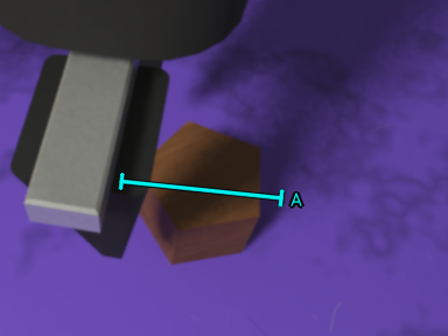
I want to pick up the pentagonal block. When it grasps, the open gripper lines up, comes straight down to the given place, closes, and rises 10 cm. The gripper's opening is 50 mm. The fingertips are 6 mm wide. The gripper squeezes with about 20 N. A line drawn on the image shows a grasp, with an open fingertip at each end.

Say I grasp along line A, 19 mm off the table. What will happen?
It's held firmly, and lifts cleanly.
